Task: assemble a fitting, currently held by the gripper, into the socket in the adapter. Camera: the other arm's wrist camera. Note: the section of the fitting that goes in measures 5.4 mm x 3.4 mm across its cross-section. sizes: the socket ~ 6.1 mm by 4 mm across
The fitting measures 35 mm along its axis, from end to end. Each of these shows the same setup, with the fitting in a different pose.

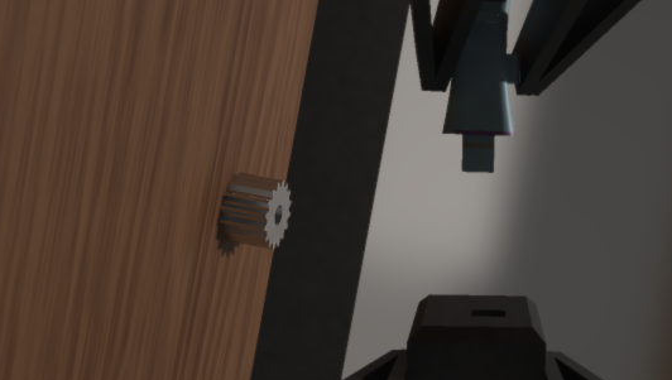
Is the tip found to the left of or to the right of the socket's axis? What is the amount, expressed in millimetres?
Left, 2.3 mm
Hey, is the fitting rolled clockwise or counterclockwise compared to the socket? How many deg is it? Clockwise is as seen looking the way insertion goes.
Counterclockwise, 1°
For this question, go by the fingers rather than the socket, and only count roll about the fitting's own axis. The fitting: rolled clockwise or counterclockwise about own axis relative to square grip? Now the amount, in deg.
Clockwise, 17°
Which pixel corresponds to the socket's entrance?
(488, 313)

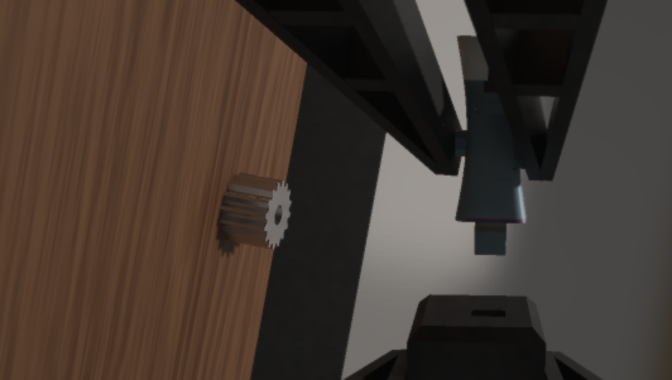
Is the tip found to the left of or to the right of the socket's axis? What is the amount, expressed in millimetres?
0.0 mm
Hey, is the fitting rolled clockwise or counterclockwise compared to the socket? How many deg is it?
0°
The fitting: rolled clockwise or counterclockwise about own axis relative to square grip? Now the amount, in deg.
Counterclockwise, 15°
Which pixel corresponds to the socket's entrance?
(488, 313)

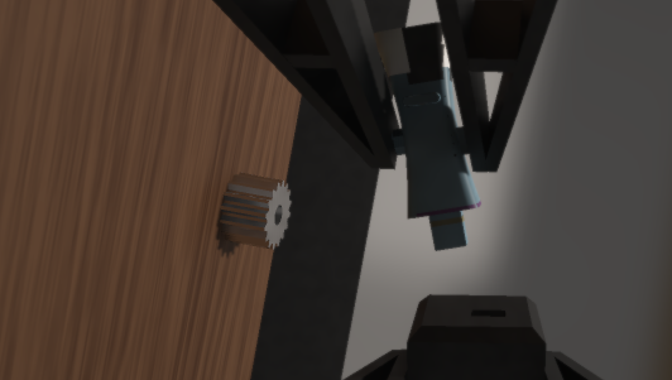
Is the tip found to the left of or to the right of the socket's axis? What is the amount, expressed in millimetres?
Left, 6.5 mm
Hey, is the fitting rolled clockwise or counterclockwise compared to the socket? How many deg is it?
Clockwise, 3°
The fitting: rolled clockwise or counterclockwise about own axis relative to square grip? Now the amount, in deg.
Counterclockwise, 4°
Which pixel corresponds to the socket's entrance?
(488, 313)

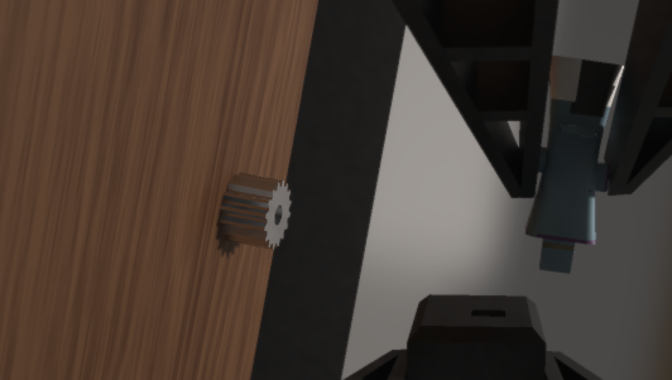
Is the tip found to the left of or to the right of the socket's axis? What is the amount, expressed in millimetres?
Right, 11.3 mm
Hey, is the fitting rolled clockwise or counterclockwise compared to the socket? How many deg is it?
Clockwise, 3°
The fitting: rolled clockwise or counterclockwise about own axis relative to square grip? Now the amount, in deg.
Clockwise, 3°
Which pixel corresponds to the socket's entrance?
(488, 313)

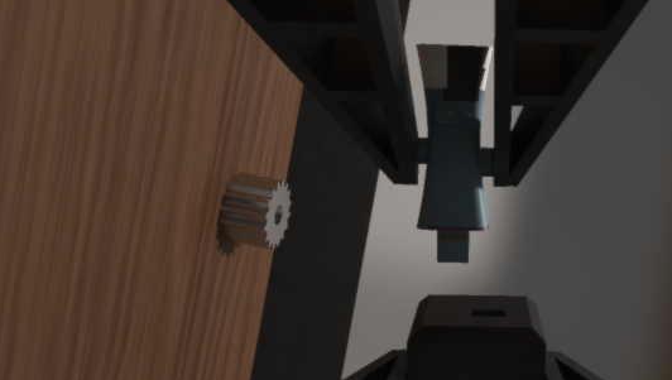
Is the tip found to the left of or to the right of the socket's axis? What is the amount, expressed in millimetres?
Left, 6.2 mm
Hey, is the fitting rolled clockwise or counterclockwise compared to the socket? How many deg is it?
Clockwise, 1°
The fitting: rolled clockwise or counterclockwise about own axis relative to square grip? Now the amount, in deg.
0°
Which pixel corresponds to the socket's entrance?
(488, 313)
